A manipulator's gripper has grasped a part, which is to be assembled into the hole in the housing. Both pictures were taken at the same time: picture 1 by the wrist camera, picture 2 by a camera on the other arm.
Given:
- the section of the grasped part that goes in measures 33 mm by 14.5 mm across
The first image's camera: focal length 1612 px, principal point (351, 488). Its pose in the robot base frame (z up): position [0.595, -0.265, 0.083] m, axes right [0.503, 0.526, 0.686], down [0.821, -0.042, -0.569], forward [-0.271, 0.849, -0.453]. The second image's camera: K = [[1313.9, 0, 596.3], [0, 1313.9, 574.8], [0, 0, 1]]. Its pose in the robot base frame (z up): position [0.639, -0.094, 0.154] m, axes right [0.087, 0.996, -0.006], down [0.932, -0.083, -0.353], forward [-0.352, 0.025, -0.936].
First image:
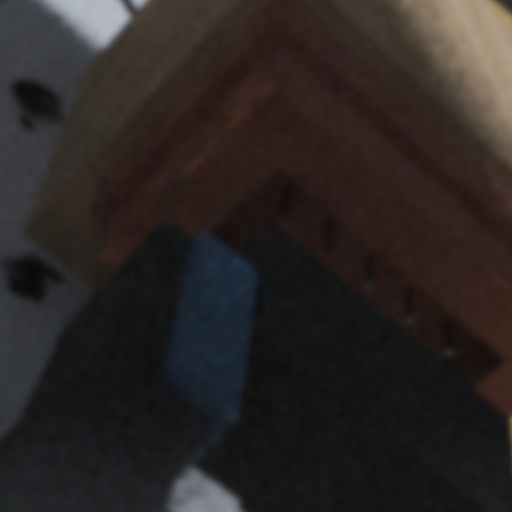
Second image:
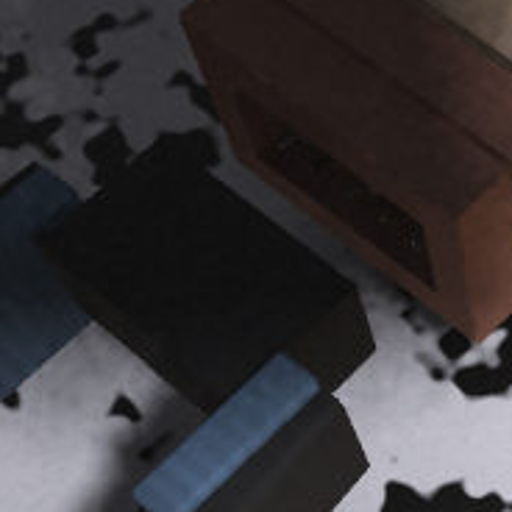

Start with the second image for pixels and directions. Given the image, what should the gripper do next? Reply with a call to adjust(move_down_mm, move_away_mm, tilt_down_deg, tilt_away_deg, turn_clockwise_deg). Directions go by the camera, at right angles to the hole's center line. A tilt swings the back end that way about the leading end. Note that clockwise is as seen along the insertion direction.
adjust(0.0, 0.0, 0, 0, 0)

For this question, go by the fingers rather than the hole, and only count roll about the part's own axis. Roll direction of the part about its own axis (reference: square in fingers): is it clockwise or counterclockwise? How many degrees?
3° clockwise

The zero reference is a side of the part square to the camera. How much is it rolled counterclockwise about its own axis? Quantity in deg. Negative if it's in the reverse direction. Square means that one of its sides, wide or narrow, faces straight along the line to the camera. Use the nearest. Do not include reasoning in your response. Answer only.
34
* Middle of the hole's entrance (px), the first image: (349, 310)
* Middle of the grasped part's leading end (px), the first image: (347, 366)
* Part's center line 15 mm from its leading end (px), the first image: (343, 455)
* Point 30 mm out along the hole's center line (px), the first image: (341, 481)
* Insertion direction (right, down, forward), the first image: [0.02, -0.61, 0.80]
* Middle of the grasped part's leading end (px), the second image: (272, 243)
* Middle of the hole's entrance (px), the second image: (333, 188)
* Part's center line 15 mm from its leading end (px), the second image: (183, 324)
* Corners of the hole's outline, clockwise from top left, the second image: (226, 78), (422, 224), (437, 293), (255, 156)
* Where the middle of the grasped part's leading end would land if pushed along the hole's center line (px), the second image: (334, 188)
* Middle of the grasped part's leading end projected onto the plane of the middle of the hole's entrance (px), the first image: (349, 311)
